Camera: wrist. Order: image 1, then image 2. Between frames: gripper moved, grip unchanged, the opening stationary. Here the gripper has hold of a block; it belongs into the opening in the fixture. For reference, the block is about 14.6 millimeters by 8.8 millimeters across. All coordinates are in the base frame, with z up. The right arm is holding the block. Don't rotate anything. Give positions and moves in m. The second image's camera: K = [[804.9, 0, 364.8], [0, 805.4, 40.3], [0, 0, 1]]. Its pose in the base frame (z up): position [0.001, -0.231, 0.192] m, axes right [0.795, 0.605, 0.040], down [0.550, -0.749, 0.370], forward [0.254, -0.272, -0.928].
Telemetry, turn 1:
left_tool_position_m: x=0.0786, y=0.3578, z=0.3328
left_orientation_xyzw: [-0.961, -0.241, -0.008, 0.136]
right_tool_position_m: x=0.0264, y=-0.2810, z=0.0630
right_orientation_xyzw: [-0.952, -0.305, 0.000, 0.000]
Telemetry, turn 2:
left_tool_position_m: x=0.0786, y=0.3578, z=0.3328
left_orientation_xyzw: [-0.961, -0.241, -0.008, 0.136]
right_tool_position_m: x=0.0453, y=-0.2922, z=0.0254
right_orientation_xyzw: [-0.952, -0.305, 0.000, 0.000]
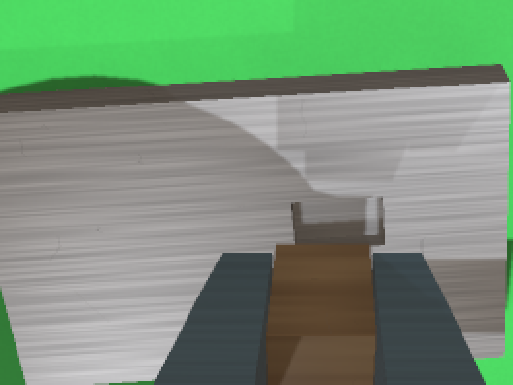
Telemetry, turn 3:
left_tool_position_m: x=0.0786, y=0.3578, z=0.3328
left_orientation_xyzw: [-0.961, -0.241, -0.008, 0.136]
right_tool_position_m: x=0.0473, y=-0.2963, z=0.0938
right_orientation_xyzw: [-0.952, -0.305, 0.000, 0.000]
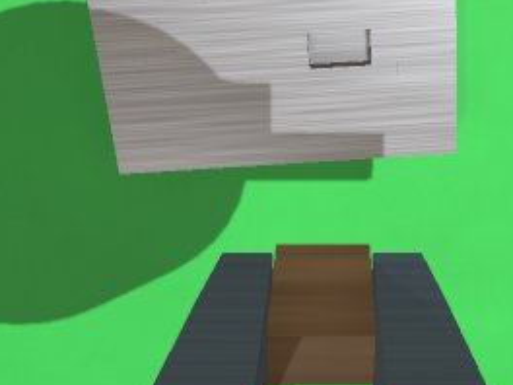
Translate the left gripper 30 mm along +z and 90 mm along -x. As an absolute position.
x=-0.0114, y=0.3578, z=0.3628

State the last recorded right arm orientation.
[-0.952, -0.305, 0.000, 0.000]

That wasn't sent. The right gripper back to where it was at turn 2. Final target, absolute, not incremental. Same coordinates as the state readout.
x=0.0453, y=-0.2922, z=0.0254
